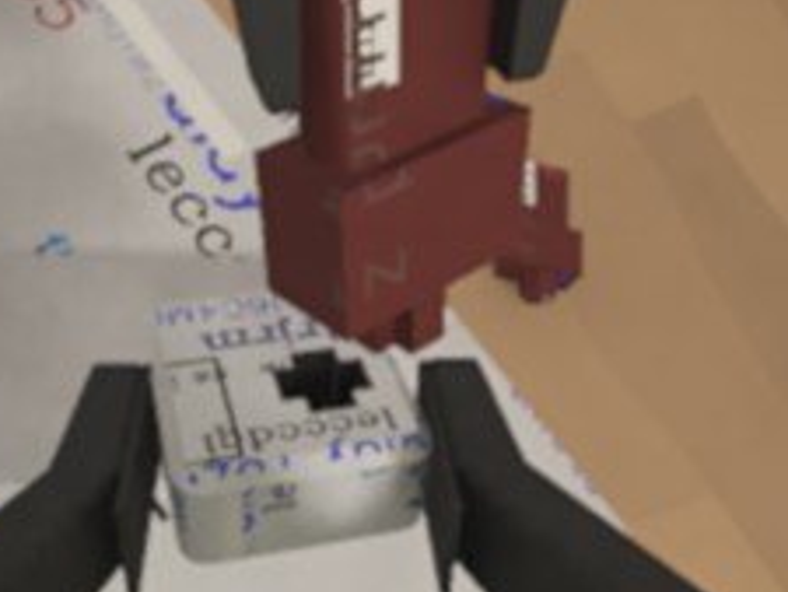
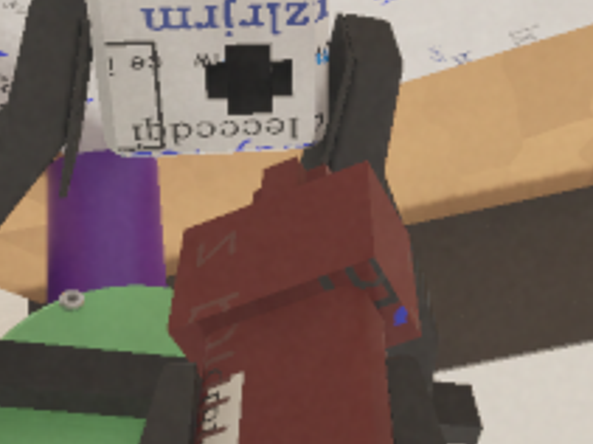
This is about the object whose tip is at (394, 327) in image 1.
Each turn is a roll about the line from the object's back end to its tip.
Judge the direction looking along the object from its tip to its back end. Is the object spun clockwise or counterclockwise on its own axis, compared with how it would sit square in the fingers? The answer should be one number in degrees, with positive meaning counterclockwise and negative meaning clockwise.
-25
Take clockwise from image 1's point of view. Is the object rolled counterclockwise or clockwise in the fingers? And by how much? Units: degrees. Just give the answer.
25° counterclockwise
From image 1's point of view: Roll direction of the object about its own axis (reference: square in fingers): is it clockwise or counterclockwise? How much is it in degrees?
25° counterclockwise
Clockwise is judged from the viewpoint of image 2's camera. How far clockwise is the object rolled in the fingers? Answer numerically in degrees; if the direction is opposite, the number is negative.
-25
